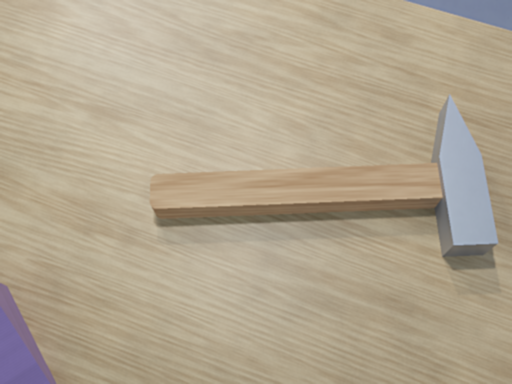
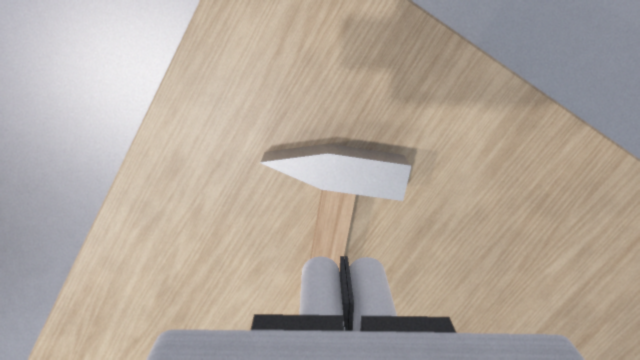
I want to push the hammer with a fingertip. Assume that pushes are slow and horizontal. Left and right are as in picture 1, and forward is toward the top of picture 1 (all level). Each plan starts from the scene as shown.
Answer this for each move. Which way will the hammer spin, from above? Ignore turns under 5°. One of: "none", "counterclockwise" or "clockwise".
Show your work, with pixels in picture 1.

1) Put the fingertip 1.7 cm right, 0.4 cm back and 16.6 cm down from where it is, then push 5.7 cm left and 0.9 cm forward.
Center of mass: (440, 188)
Path: (505, 169) to (414, 157)
Looking along the push, its line passes 1.8 cm right of the center of mass.
Pushing on the right turns it counterclockwise.
Answer: counterclockwise

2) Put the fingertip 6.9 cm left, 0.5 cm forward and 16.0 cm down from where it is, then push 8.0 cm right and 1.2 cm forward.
Center of mass: (440, 188)
Path: (369, 153) to (493, 135)
Looking along the push, its line passes 2.8 cm left of the center of mass.
Pushing on the left turns it clockwise.
Answer: clockwise

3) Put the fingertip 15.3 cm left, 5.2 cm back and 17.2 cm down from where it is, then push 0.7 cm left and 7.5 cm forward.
Center of mass: (440, 188)
Path: (237, 246) to (228, 139)
Looking along the push, its line passes 13.2 cm left of the center of mass.
Pushing on the left turns it clockwise.
Answer: clockwise

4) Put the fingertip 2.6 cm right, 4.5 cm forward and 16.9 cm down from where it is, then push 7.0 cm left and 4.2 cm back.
Center of mass: (440, 188)
Path: (504, 104) to (405, 162)
Looking along the push, its line passes 2.6 cm right of the center of mass.
Pushing on the right turns it counterclockwise.
Answer: counterclockwise

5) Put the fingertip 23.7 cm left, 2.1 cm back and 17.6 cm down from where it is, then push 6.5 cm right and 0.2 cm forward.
Center of mass: (440, 188)
Path: (109, 203) to (208, 199)
Looking along the push, its line passes 0.2 cm left of the center of mass.
That leaves almost no lever to turn it.
Answer: none

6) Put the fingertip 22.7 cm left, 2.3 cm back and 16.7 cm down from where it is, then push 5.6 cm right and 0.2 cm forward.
Center of mass: (440, 188)
Path: (121, 200) to (208, 196)
The line of the push goes through the center of mass.
That leaves almost no lever to turn it.
Answer: none
